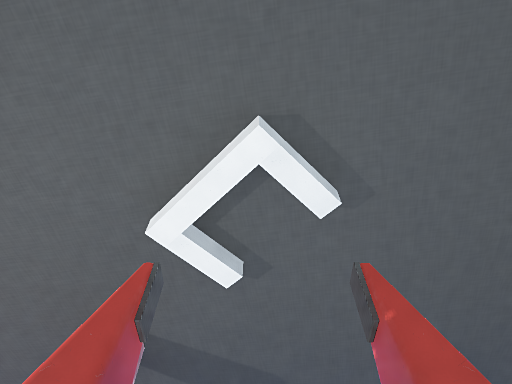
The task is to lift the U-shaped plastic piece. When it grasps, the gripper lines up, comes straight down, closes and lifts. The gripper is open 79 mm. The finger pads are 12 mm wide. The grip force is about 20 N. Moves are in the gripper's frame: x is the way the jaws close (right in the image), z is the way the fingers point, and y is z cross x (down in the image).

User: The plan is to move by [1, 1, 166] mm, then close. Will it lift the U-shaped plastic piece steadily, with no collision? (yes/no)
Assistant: no

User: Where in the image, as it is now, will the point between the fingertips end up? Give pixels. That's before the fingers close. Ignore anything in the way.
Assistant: [258, 125]

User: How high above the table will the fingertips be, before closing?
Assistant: 13 mm
